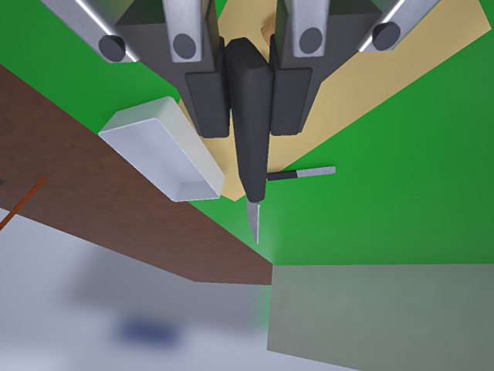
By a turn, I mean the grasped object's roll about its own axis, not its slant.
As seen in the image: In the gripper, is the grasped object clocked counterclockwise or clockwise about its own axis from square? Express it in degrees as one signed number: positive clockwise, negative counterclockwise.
-18
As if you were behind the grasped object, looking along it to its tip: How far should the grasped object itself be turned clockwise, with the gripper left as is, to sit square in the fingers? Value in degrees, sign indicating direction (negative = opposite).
+18
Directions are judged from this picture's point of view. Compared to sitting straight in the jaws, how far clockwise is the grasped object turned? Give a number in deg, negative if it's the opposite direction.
-18
